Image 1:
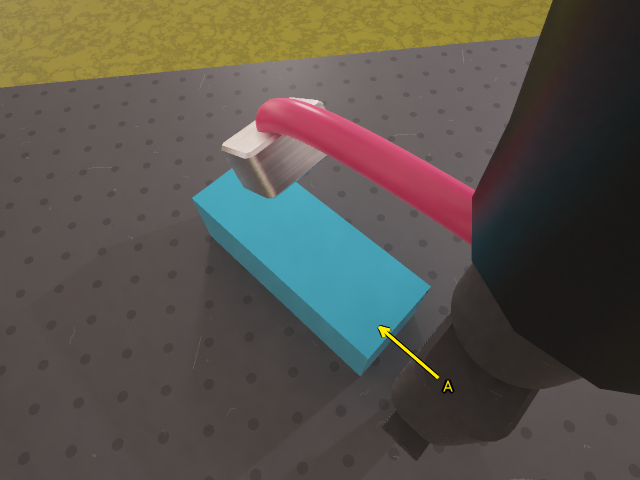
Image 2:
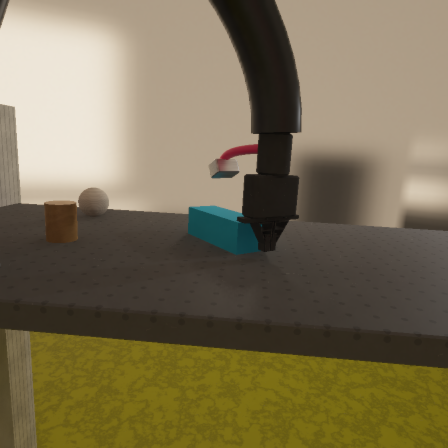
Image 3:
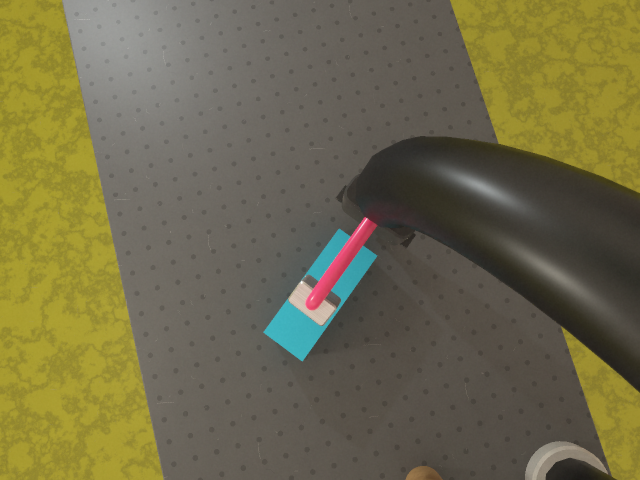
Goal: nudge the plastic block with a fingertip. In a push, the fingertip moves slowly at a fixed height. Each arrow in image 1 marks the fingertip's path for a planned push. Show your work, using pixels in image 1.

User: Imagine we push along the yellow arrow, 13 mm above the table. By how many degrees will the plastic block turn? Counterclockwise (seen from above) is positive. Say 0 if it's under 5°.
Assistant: Center of mass: [305, 257]
Path: [437, 377] to [380, 327]
Looking along the push, its line passes 1 mm right of the center of mass.
That leaves almost no lever to turn it.
Answer: 0
